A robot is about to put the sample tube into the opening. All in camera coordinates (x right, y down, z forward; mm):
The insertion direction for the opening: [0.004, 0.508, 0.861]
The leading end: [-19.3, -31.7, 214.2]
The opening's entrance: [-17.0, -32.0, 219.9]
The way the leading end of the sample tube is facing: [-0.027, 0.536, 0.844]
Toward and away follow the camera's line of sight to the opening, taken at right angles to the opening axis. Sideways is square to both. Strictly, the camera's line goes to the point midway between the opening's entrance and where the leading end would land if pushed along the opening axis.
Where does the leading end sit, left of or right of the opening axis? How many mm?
Left, 2.7 mm
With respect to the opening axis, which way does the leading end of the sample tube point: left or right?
Left
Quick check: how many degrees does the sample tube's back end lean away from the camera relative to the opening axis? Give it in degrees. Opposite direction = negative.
1.6
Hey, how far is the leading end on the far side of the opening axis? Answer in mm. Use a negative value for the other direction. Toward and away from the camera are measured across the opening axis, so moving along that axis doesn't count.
-2.8
